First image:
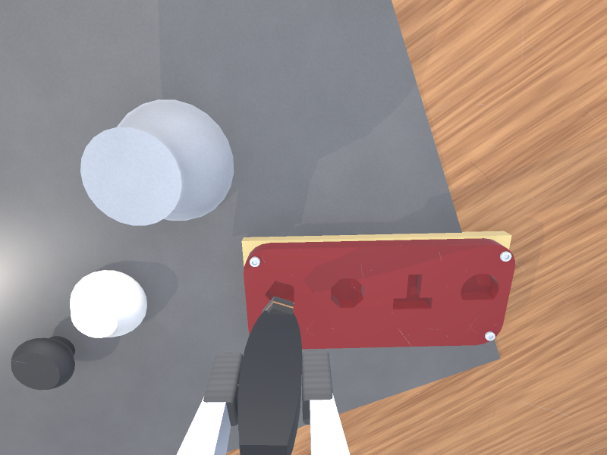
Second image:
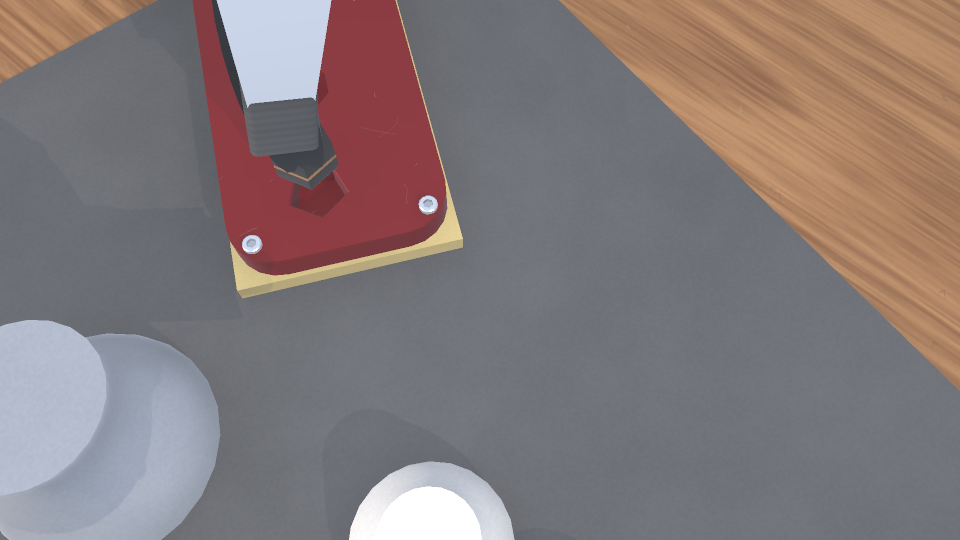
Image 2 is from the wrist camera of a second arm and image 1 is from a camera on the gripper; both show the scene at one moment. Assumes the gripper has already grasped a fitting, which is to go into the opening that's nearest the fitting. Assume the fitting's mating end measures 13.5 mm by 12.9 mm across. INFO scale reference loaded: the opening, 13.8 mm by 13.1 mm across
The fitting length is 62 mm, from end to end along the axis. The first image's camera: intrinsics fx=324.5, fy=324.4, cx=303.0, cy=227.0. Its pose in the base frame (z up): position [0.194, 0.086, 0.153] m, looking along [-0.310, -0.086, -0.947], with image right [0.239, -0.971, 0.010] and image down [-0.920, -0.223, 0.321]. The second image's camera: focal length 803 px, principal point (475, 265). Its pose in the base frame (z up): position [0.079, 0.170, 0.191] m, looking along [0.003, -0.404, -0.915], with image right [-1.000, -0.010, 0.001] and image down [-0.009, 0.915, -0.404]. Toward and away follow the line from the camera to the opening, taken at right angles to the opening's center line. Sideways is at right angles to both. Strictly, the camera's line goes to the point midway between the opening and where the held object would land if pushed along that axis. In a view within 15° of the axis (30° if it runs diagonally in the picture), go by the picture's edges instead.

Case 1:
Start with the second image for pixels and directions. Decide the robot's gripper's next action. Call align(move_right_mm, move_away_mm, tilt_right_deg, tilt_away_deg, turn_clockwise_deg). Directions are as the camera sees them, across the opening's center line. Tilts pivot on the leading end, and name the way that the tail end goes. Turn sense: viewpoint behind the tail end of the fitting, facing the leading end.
align(0.0, 0.0, 0, 0, -3)
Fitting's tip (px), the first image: (279, 309)
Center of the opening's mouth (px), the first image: (281, 294)
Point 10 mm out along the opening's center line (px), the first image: (279, 307)
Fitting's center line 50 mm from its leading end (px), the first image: (268, 412)
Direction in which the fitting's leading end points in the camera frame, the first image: [-0.01, -0.32, 0.95]
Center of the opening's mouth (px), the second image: (317, 190)
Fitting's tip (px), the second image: (308, 164)
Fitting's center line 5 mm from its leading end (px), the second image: (303, 152)
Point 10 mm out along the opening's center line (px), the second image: (309, 168)
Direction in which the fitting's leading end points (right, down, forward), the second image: [0.00, 0.40, 0.91]
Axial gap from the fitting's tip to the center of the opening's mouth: 11.9 mm
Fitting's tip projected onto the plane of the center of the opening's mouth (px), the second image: (317, 190)
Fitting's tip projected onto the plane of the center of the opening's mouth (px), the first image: (281, 294)
